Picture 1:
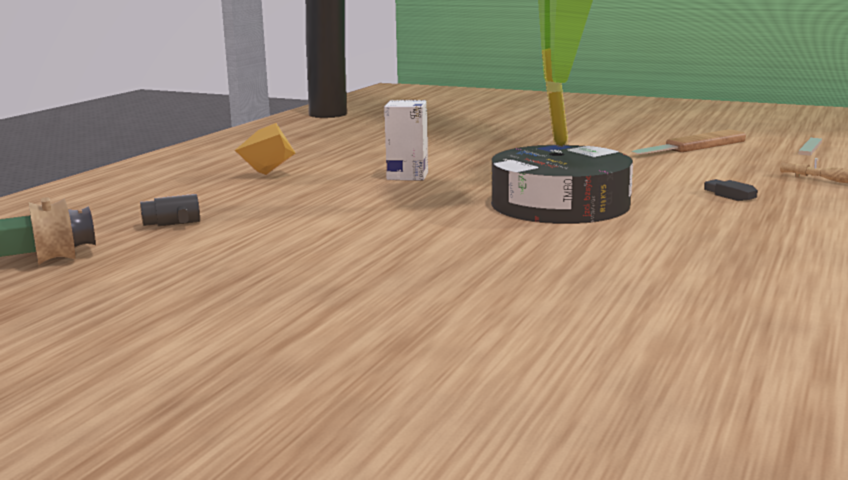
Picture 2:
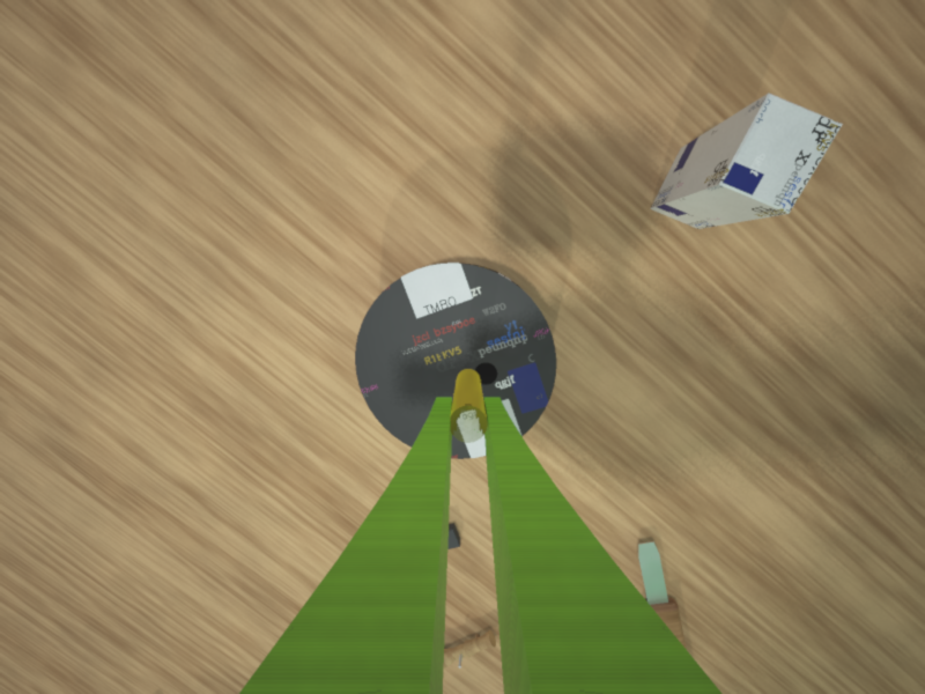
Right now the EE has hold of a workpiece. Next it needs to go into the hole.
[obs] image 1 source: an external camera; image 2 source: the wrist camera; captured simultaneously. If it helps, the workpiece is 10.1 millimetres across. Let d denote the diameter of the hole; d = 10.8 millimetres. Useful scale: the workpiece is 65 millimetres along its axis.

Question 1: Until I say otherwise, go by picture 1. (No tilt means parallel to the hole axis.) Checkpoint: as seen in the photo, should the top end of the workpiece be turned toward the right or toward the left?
right
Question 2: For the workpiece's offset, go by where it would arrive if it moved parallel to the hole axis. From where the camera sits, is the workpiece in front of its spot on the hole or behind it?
in front
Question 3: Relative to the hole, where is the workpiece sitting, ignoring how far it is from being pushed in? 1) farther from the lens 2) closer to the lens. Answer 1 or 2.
2
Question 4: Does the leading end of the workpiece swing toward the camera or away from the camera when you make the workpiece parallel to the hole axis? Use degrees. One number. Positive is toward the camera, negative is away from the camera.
-1
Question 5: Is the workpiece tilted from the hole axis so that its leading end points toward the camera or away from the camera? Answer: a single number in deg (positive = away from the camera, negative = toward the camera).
-1
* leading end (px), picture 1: (561, 146)
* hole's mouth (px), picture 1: (556, 154)
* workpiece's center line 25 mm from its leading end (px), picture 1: (557, 110)
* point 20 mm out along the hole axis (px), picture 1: (557, 125)
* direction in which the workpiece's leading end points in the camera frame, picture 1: [0.16, 0.95, 0.27]
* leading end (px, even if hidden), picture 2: (468, 378)
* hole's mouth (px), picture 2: (485, 373)
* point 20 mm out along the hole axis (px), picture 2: (484, 388)
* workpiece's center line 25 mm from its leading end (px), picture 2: (468, 390)
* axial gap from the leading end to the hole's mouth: 6.7 mm
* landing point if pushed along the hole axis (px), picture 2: (469, 373)
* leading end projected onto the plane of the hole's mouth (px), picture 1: (561, 156)
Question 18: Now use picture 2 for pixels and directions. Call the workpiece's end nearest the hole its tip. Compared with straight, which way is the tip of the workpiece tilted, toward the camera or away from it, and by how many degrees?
Away from the camera, 8°
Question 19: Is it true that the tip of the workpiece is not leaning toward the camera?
Yes
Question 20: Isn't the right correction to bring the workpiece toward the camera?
Yes
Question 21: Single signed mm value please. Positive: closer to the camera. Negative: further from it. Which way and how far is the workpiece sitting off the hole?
-1.4
